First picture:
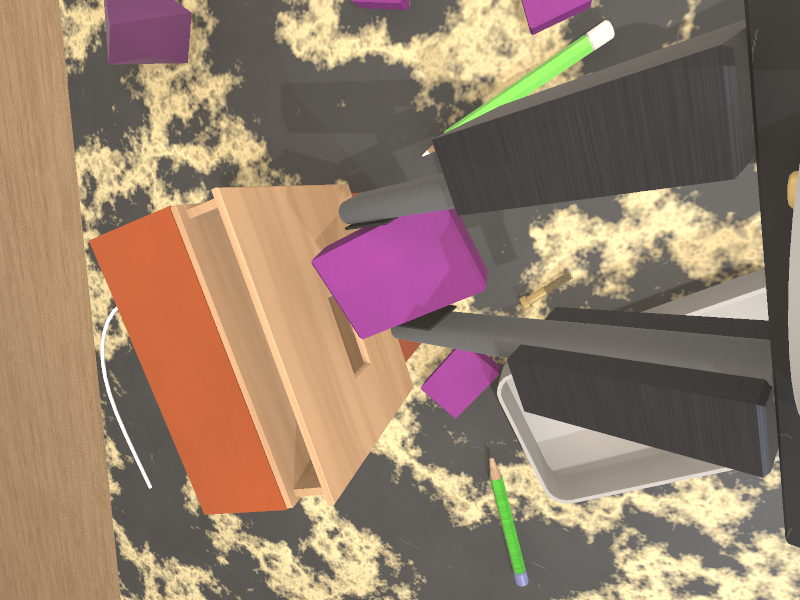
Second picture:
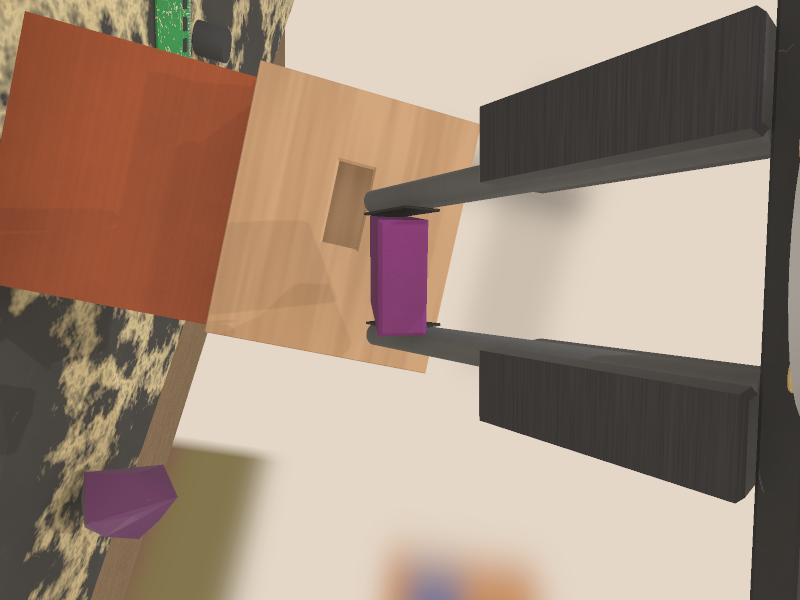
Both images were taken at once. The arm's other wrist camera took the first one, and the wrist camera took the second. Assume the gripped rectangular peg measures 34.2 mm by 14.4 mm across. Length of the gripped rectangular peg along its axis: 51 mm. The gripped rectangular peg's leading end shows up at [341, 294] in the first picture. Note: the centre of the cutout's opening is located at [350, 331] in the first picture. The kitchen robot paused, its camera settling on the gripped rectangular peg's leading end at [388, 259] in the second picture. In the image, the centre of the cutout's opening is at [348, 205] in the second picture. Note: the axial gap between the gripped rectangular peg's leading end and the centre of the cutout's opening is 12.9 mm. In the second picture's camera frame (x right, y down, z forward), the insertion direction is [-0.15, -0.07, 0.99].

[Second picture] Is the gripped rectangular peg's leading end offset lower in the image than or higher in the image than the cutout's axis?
lower
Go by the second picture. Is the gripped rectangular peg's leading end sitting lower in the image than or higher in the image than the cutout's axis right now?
lower
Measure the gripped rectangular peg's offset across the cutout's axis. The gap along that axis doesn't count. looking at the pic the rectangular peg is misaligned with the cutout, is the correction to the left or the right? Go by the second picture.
to the left
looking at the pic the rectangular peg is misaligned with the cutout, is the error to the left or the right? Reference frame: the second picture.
to the right
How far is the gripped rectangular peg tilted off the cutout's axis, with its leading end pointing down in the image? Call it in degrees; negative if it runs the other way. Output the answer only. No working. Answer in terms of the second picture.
-8
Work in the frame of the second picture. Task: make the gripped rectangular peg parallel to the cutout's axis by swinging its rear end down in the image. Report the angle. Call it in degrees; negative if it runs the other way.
-8
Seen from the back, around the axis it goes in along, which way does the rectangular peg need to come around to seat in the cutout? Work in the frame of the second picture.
Clockwise
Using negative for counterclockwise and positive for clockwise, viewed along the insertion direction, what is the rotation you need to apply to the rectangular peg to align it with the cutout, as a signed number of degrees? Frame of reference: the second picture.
+13°
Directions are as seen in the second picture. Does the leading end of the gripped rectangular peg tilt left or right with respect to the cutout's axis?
right
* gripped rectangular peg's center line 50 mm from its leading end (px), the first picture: [463, 238]
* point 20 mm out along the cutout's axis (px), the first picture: [391, 322]
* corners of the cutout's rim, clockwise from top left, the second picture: [339, 160], [373, 169], [356, 249], [322, 241]
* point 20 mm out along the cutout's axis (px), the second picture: [350, 197]
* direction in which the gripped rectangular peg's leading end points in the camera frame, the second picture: [-0.11, -0.21, 0.97]
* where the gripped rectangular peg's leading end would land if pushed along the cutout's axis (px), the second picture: [384, 259]
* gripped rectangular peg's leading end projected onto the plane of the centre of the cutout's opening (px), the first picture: [312, 301]
